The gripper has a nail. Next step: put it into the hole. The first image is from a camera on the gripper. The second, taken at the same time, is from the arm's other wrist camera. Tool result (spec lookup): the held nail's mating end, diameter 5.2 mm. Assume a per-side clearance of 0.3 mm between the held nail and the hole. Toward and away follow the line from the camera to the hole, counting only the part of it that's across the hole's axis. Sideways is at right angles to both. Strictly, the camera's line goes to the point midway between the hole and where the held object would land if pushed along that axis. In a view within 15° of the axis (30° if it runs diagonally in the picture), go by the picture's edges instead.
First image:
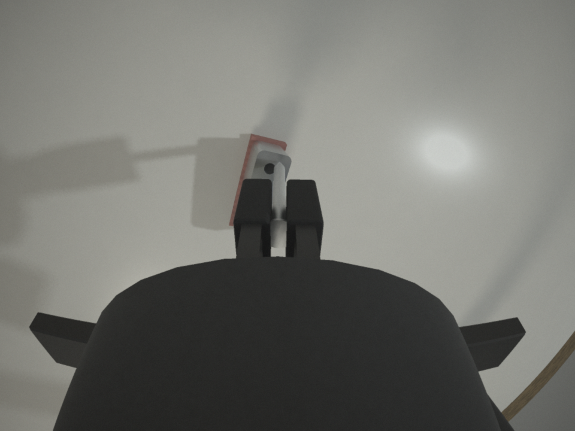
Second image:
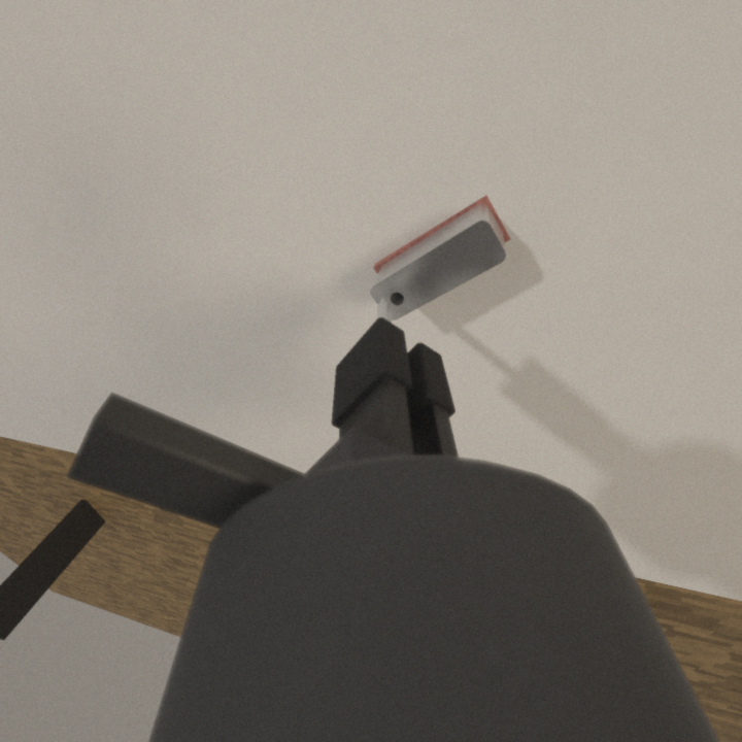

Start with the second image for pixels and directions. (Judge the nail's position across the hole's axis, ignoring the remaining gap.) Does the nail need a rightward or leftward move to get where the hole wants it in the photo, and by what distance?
Rightward, 6 mm
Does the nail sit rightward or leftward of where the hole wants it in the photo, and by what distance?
Leftward, 6 mm
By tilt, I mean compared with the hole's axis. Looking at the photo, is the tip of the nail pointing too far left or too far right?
It's pointing too far left.
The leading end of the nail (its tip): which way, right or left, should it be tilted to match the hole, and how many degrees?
Right, 13°
